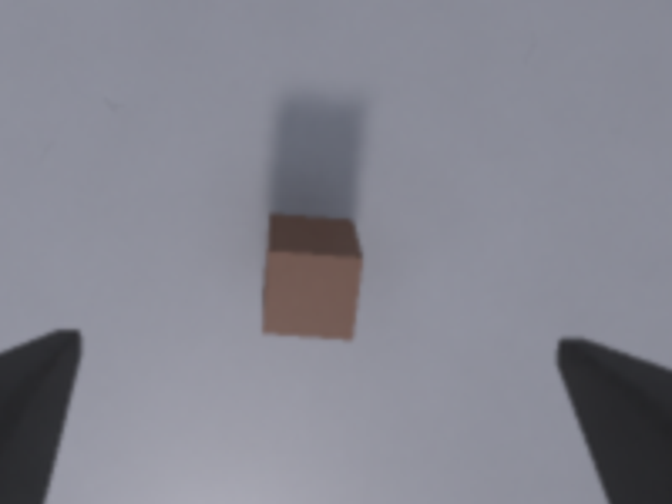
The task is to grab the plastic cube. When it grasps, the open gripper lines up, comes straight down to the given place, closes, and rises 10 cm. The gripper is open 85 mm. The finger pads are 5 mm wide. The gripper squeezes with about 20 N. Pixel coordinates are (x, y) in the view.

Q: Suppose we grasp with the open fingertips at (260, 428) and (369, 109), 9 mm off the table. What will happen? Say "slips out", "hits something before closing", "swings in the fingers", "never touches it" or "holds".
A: holds
